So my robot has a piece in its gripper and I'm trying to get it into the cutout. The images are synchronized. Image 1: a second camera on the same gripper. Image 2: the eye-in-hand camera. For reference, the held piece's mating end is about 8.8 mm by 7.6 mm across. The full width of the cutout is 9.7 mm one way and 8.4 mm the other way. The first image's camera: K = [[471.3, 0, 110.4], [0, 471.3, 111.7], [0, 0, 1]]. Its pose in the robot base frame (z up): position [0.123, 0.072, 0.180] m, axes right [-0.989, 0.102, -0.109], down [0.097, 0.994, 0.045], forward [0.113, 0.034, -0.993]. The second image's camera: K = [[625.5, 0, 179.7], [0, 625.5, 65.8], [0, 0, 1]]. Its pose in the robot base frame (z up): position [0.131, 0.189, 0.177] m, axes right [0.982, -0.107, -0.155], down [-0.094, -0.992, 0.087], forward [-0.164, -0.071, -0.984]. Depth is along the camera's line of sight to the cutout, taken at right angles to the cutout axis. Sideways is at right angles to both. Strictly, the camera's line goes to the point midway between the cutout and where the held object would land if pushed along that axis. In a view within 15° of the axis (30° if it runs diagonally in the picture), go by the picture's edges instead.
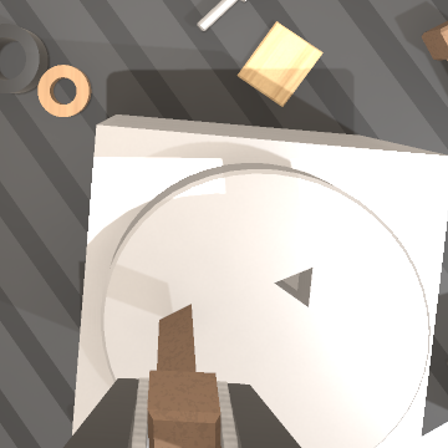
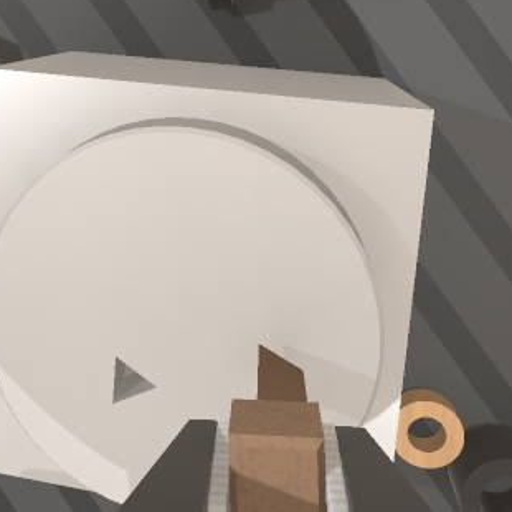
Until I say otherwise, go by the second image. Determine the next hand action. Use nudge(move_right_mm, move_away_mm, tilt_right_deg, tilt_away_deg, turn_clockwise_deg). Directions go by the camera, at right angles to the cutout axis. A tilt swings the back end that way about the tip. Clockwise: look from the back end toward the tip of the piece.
nudge(-25.4, 13.2, 0, 8, 7)
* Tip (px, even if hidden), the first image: [180, 319]
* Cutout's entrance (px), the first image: [298, 285]
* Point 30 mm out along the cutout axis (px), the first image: [347, 357]
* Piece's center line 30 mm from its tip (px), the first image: [183, 424]
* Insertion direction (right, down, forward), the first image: [0.11, -0.05, 0.99]
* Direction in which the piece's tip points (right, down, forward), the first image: [0.13, -0.18, 0.98]
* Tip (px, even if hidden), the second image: [273, 368]
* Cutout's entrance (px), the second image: [128, 382]
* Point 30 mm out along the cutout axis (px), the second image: [79, 504]
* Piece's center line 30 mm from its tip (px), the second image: [276, 467]
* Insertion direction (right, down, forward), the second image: [0.16, -0.09, 0.98]
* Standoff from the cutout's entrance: 3.9 mm
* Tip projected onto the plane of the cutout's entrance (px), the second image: [274, 356]
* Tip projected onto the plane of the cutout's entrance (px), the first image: [180, 311]
